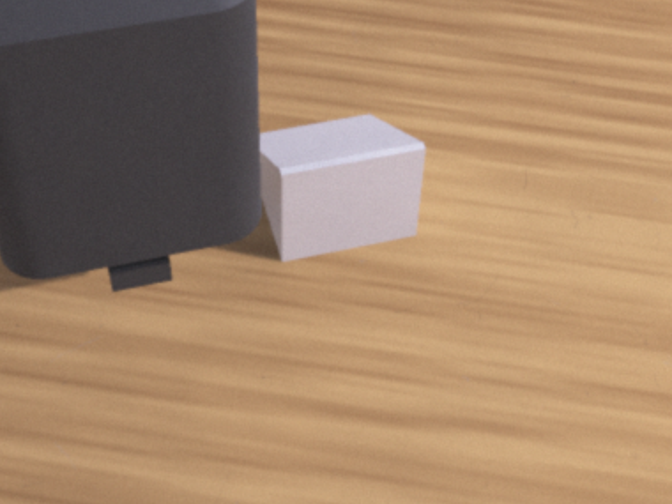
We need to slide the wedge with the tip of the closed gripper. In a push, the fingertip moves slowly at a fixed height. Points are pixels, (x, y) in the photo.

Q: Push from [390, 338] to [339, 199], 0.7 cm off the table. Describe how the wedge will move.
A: It slides along with almost no turn.

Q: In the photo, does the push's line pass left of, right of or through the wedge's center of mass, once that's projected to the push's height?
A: Through it

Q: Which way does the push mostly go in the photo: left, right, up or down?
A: up
